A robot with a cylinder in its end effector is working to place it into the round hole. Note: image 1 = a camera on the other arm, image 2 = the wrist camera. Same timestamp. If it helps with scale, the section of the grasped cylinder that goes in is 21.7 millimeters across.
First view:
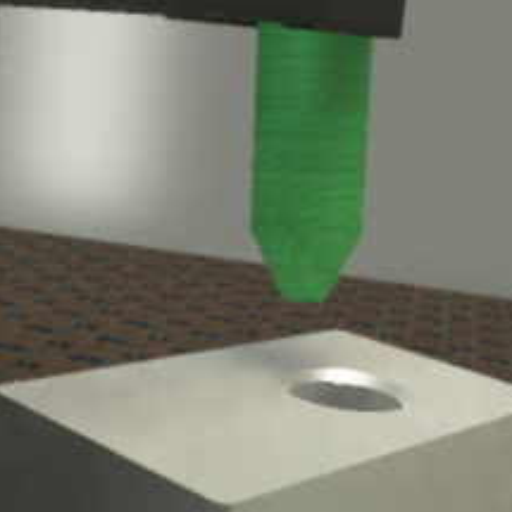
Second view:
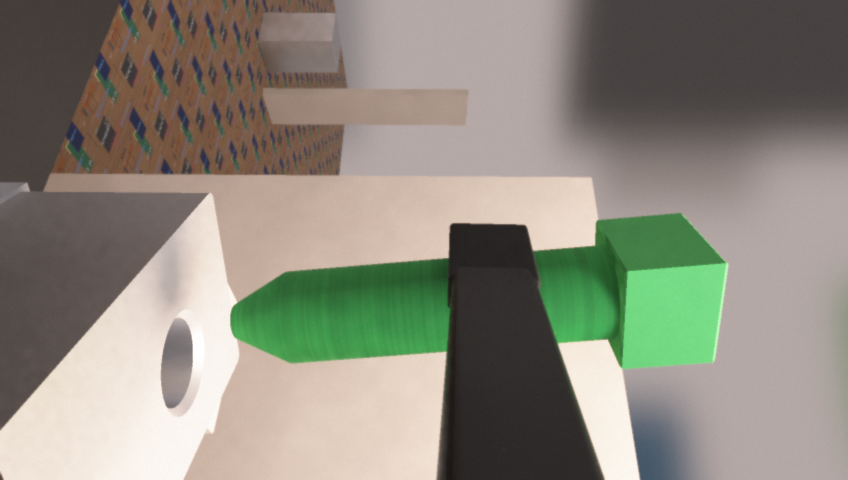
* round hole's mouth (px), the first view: x=346, y=389
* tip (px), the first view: x=303, y=298
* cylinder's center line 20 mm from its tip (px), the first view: x=307, y=195
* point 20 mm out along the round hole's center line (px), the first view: x=360, y=287
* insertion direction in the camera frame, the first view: [-0.11, 0.96, 0.24]
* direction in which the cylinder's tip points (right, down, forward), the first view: [-0.04, 0.98, 0.17]
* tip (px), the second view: x=236, y=321
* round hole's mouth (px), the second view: x=184, y=362
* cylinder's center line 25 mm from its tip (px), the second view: x=340, y=313
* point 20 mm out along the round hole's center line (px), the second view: x=264, y=363
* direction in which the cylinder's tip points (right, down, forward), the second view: [-0.99, 0.09, 0.05]
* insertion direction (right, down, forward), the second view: [-1.00, -0.01, 0.01]
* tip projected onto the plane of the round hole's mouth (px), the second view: x=173, y=320
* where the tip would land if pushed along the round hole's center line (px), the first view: x=294, y=371
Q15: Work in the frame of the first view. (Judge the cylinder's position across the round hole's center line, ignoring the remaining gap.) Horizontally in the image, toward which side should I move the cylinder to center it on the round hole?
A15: The right.
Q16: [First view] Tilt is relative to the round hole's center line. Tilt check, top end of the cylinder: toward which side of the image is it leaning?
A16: Left
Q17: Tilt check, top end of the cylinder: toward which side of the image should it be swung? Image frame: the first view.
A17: Right
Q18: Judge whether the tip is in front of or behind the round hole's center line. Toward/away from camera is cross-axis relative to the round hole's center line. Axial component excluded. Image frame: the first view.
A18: behind
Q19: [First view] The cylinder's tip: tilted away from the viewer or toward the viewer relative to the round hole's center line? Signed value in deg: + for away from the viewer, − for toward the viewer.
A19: -4
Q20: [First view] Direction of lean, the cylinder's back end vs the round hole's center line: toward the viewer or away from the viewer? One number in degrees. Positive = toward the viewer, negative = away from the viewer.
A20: -4
